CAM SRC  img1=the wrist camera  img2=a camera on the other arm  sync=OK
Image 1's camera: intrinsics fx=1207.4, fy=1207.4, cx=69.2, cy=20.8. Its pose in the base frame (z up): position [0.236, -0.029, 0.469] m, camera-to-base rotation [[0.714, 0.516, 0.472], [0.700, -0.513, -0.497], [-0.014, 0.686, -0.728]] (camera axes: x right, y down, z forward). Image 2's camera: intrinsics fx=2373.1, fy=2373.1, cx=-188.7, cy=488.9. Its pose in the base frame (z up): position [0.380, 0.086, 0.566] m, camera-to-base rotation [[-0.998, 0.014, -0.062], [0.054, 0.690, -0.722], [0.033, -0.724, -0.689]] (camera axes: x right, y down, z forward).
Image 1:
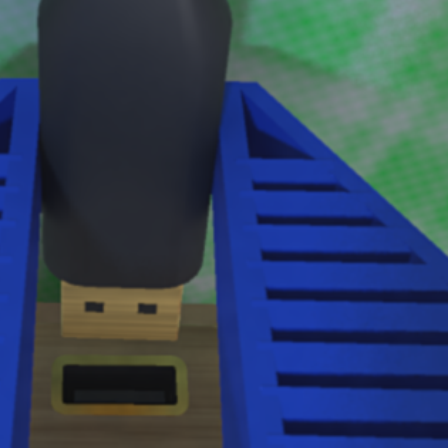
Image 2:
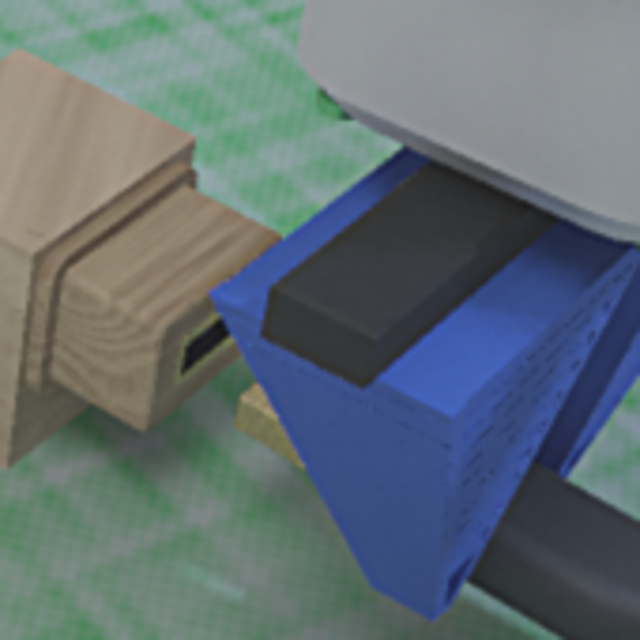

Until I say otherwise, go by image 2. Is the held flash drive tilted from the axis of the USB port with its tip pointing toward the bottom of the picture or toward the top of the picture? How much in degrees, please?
1° up
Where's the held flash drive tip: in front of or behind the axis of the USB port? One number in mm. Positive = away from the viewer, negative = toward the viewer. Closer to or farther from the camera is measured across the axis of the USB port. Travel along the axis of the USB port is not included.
2.2
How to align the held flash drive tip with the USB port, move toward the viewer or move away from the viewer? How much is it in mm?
2.2 mm toward
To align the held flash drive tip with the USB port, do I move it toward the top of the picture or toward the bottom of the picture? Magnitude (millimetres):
2.2 mm up
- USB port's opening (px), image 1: (119, 384)
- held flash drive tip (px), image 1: (119, 321)
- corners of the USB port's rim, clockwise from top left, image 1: (62, 364), (175, 365), (177, 405), (61, 404)
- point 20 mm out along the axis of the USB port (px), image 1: (123, 275)
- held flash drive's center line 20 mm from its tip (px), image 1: (125, 198)
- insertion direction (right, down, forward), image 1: [0.01, 0.73, 0.69]
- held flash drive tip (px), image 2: (266, 386)
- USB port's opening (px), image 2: (215, 334)
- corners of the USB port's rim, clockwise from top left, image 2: (185, 343), (250, 292), (243, 325), (179, 377)
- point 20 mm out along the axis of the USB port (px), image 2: (371, 420)
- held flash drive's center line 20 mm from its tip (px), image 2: (424, 477)
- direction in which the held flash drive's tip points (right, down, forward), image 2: [-0.74, -0.50, 0.46]
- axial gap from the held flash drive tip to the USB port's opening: 7.3 mm
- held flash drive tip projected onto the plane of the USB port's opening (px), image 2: (211, 355)
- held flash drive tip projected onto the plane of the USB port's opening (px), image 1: (117, 358)
